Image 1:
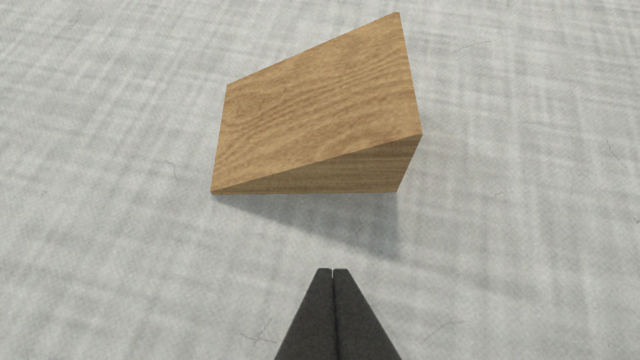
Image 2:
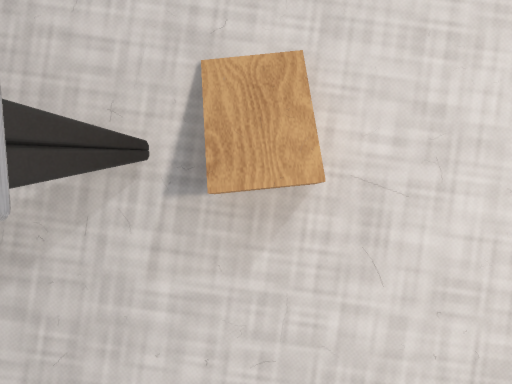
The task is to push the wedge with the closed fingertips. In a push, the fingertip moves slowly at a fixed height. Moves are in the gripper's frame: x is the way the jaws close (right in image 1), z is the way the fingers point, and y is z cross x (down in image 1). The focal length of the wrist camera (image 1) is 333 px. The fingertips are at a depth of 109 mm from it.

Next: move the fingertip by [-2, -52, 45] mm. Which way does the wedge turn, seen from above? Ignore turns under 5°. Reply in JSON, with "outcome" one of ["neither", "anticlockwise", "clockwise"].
{"outcome": "neither"}
